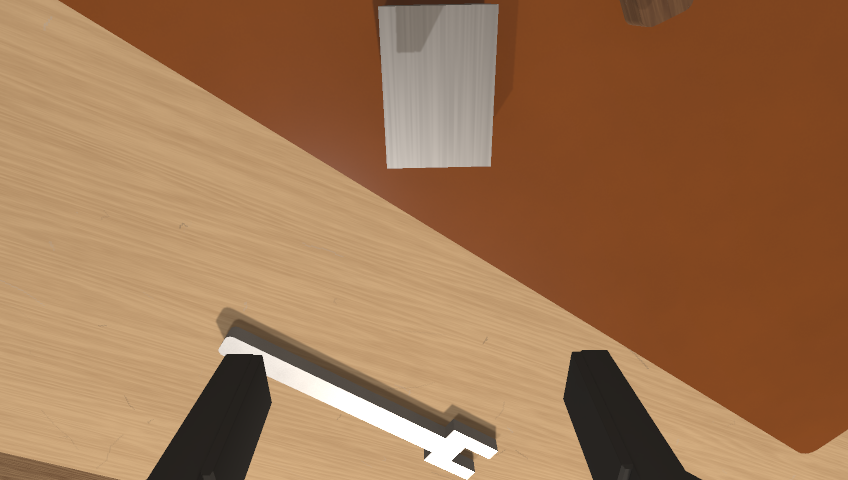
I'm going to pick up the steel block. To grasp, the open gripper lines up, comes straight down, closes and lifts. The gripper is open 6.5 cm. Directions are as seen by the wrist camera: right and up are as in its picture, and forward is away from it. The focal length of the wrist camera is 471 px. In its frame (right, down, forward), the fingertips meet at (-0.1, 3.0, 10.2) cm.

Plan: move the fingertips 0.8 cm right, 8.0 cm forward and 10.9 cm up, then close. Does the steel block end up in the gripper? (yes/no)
yes

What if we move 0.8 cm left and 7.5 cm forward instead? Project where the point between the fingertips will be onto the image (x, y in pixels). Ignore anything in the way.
(399, 319)

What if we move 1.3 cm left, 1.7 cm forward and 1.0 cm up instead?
(368, 318)

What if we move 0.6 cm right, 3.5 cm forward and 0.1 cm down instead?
(440, 346)

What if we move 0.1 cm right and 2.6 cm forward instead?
(423, 349)

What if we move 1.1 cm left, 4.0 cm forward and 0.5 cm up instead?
(383, 320)

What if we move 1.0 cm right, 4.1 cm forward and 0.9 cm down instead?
(452, 366)
